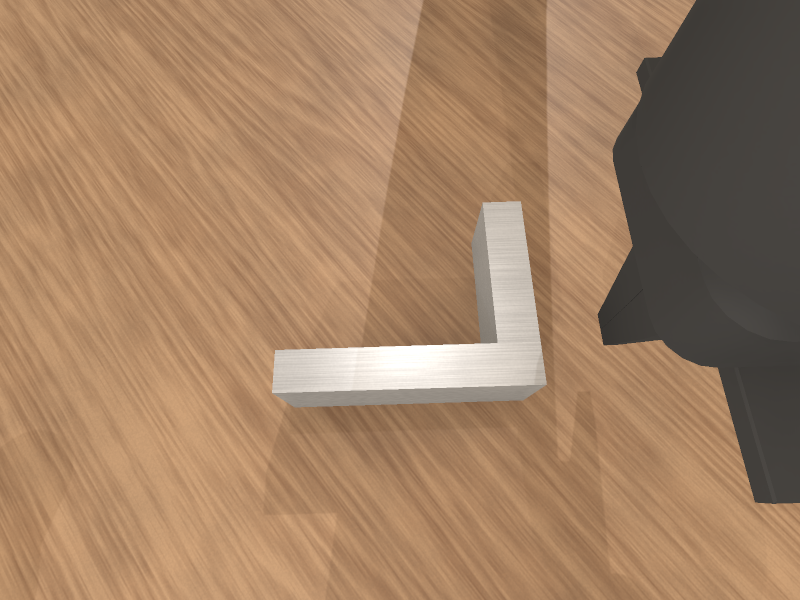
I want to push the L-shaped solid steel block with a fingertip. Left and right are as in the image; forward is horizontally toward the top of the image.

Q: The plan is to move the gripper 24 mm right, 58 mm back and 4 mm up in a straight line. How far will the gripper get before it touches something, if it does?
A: All the way
